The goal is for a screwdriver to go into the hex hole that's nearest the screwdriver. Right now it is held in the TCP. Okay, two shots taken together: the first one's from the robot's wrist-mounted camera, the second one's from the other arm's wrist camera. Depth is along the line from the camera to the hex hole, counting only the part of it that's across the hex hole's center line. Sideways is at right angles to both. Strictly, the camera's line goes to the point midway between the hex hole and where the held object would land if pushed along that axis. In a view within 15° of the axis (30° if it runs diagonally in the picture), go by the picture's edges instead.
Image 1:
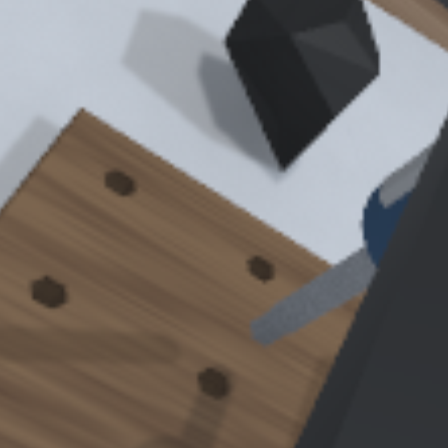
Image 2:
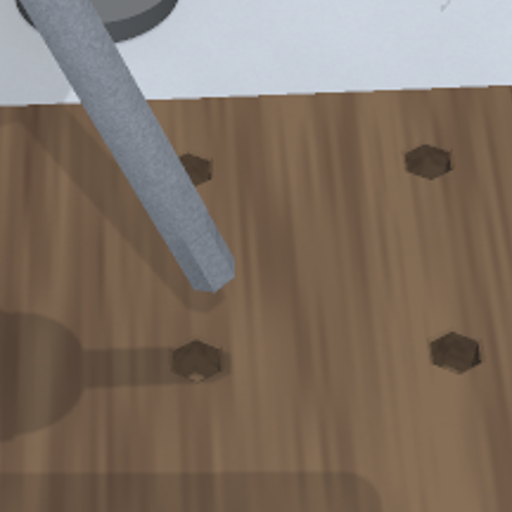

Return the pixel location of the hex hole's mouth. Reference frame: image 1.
(214, 381)
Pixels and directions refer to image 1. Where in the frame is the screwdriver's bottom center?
(264, 330)
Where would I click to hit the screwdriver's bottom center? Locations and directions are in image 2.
(215, 275)
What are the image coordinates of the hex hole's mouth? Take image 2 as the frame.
(196, 358)
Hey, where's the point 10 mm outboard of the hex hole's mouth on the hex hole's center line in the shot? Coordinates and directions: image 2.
(198, 307)
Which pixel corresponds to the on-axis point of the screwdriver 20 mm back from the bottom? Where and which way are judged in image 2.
(148, 161)
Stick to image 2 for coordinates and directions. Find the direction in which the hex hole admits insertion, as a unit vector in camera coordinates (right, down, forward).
[0.07, 0.51, 0.86]
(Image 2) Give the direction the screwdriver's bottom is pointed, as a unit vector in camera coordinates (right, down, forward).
[0.46, 0.50, 0.74]
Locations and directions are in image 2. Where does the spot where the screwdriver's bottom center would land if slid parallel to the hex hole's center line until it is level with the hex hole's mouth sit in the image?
(212, 358)
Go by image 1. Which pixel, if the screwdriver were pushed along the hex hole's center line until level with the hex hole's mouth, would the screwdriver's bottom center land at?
(218, 374)
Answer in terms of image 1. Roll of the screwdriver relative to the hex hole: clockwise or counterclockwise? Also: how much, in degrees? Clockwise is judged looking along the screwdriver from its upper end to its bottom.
0°
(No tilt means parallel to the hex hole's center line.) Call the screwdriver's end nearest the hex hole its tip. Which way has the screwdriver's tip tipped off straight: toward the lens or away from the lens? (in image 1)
Away from the lens, by 23°.
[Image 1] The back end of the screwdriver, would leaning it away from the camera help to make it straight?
Yes
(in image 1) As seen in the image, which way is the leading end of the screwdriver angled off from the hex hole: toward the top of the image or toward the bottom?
top
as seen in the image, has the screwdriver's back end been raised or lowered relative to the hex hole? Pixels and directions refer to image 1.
it's been lowered.
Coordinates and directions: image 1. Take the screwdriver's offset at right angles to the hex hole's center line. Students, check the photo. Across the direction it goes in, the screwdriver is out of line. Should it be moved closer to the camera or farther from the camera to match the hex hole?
Closer
